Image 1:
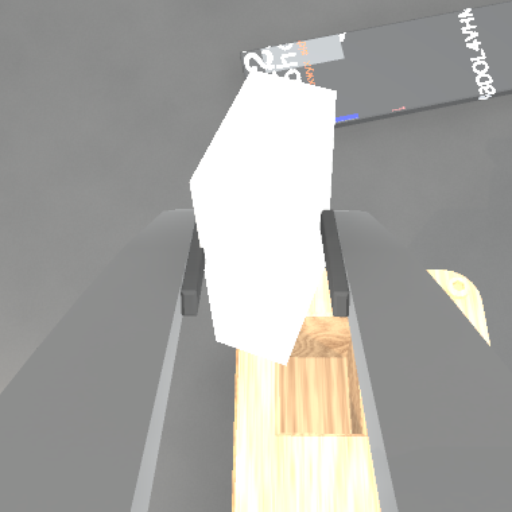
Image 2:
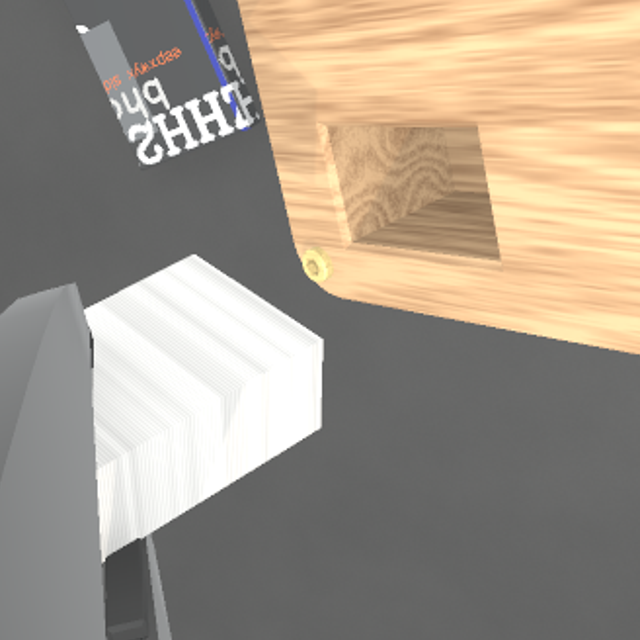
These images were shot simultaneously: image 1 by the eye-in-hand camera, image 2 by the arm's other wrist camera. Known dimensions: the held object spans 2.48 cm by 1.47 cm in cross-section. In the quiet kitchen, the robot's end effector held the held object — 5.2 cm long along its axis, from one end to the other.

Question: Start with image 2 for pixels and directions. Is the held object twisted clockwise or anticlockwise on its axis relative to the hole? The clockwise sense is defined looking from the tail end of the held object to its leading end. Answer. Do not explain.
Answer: Clockwise
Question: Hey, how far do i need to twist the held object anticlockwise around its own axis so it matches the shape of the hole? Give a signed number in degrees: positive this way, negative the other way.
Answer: 21
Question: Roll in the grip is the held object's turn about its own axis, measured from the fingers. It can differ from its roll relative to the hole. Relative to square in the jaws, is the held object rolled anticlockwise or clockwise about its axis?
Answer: Clockwise
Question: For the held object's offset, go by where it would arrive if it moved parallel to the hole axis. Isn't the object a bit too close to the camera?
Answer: No
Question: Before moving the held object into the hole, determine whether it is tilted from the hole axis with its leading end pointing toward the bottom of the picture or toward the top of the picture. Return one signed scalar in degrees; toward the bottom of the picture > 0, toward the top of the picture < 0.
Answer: -2
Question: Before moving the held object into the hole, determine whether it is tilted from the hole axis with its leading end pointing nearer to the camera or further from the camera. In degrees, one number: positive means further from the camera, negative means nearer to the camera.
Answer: -1
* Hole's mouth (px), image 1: (318, 370)
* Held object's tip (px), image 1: (273, 300)
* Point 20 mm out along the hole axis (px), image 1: (323, 329)
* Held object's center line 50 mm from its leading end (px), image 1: (266, 144)
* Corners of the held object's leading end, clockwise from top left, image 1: (261, 241), (326, 261), (286, 365), (216, 340)
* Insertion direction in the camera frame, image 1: [0.01, 0.63, 0.77]
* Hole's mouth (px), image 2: (403, 192)
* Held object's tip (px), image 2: (255, 338)
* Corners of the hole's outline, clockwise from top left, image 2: (321, 128), (471, 129), (495, 264), (347, 244)
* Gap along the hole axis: 28 mm
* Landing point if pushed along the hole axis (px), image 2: (403, 262)
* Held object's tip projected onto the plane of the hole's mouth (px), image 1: (272, 358)
